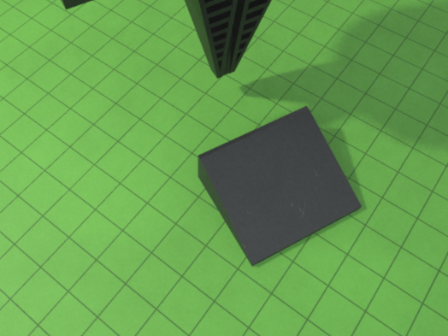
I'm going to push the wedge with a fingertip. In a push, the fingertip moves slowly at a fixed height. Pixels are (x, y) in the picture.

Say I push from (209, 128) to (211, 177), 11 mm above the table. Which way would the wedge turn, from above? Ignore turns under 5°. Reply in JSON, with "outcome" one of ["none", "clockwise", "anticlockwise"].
{"outcome": "anticlockwise"}

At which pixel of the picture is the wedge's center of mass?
(271, 175)
